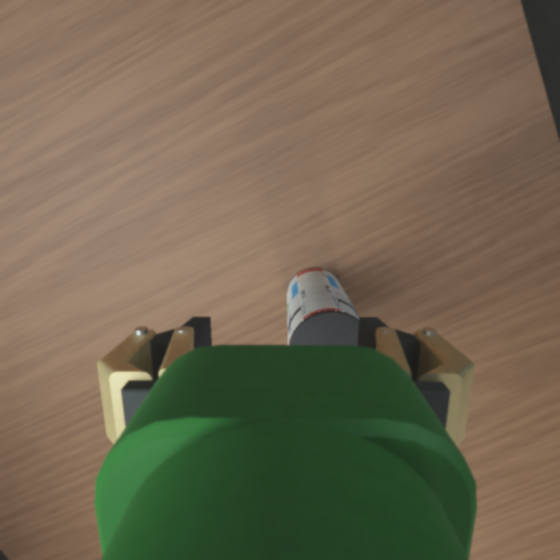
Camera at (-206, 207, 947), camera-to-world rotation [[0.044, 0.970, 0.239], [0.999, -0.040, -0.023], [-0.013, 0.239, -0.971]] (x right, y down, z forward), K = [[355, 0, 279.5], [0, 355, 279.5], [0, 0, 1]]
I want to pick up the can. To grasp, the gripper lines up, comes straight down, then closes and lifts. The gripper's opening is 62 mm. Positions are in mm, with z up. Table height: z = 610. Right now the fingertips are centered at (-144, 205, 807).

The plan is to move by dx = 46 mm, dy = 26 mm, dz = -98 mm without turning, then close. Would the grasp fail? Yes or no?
No
